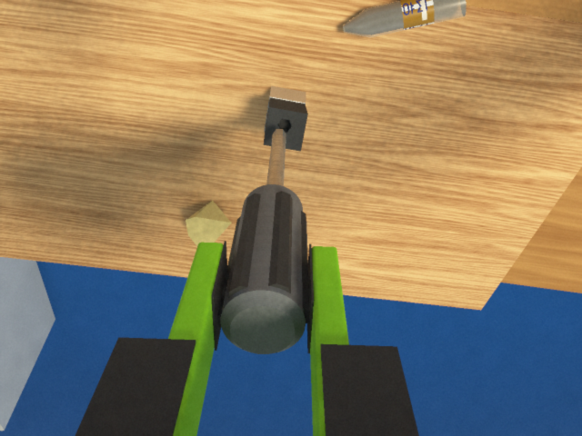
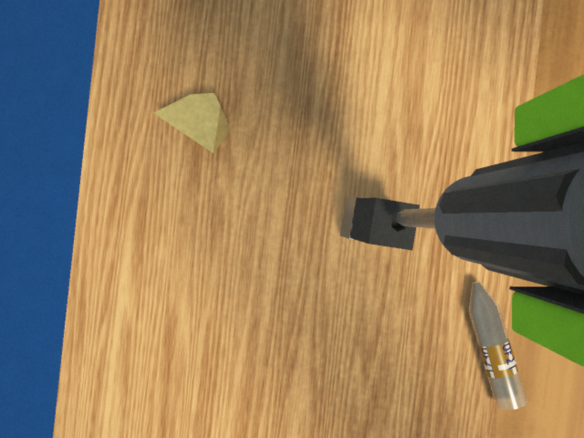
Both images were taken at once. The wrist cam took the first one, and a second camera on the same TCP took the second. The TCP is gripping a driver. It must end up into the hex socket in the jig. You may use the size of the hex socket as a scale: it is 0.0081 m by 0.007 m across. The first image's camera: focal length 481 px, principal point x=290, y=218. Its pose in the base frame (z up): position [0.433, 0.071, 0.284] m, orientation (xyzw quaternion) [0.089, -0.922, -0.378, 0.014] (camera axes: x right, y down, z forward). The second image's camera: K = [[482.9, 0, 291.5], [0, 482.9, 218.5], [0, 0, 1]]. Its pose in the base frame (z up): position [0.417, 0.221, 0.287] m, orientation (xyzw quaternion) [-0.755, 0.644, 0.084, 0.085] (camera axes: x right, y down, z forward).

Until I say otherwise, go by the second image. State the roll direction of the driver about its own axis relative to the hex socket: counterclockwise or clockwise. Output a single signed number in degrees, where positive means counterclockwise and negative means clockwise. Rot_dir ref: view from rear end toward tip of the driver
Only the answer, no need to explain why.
+8
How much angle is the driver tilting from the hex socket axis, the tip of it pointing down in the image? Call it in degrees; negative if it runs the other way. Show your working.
Tip at x=403, y=217
50 mm back along its center line: x=437, y=218
If it were straight, that would be at x=455, y=222
The difference has a component of 2.6 px up in the image
At about 2.84 px/mm, that's 2.6 / 2.84 = 0.9 mm
Its rear end leans asin(0.9 / 50) = 1° that way, so its tip points down in the image
Final answer: +1
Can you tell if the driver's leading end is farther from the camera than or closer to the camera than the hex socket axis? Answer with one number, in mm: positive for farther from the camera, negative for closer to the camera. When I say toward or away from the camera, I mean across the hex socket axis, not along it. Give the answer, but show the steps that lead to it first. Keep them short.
The second image: tip at x=403, y=217, hex socket at x=399, y=223
The first image: tip at x=279, y=134, hex socket at x=284, y=125
Let g be the gap along the axis, d the offset away from the second image's camera, and s the offset downward in the second image
s ≈ -2.8 mm
In the second image it looks 1.7 mm out along the axis: 0.35 g + 0.94 d + 0.02 s = 1.7
In the first image it looks 4.4 mm out along the axis: 0.21 g - 0.96 d + 0.19 s = 4.4
Solving: g = 11.9 mm, d = -2.5 mm
Final answer: -2.5
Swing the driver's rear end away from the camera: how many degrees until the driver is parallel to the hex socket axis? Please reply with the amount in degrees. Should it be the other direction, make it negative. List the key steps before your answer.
Tip at x=403, y=217
50 mm back along its center line: x=437, y=218
If it were straight, that would be at x=455, y=222
The difference has a component of 17.7 px closer to the camera
At about 2.69 px/mm, that's 17.7 / 2.69 = 6.6 mm
Its rear end leans asin(6.6 / 50) = 8° that way, so its tip points farther from the camera
Final answer: +8
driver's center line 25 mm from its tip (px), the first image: x=277, y=151
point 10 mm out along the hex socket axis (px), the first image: x=284, y=129
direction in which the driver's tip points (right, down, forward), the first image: [0.01, -0.51, 0.86]
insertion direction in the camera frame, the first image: [-0.03, -0.39, 0.92]
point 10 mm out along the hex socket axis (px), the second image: x=406, y=224
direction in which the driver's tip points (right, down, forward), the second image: [-0.01, -0.01, 1.00]
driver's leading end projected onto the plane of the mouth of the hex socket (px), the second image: x=394, y=217
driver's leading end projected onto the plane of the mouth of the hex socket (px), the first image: x=279, y=129
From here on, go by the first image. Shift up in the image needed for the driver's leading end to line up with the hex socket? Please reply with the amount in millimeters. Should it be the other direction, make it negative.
+2.2
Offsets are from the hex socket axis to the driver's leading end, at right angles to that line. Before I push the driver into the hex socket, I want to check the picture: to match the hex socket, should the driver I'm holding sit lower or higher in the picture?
higher
